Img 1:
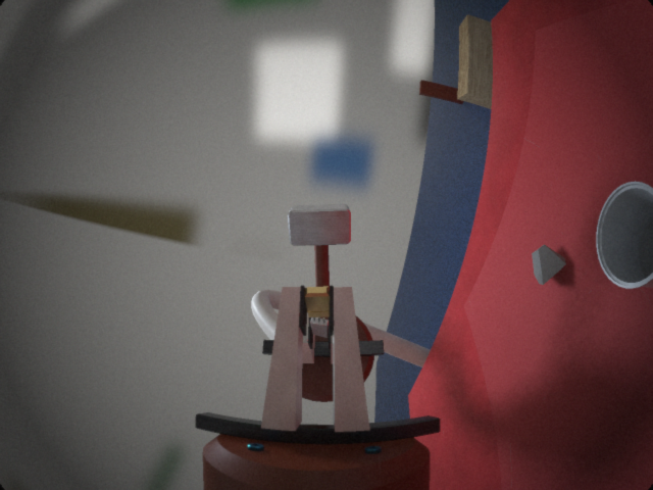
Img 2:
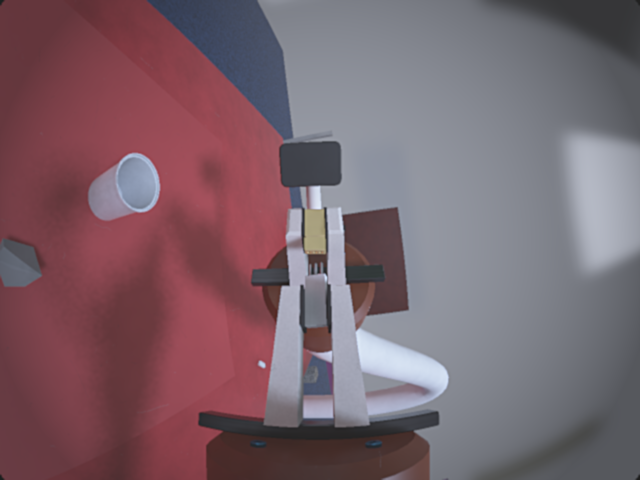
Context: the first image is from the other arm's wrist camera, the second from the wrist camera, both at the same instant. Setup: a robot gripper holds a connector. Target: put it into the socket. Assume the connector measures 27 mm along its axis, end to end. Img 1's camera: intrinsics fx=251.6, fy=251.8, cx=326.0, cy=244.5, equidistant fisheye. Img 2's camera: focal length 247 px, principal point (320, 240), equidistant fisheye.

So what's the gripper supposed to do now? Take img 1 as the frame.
Twist the connector 16.8° clockwise, as seen from its rear end. Then slide it straight in.
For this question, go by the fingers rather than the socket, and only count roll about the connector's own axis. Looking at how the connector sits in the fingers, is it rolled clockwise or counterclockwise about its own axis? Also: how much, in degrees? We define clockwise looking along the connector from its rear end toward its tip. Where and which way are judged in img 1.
14.2° counterclockwise
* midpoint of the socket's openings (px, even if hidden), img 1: (318, 313)
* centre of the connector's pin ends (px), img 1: (318, 317)
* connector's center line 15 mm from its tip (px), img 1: (319, 326)
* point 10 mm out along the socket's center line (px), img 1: (319, 320)
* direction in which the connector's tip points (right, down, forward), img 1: [-0.01, -0.60, -0.80]
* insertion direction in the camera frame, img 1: [0.00, -0.60, -0.80]
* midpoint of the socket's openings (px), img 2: (315, 252)
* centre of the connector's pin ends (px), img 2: (315, 263)
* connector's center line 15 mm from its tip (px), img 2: (316, 296)
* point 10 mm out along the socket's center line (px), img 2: (315, 272)
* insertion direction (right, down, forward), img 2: [-0.03, -0.84, 0.53]
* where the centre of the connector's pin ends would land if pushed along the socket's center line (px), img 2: (315, 252)
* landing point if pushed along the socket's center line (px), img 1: (318, 312)
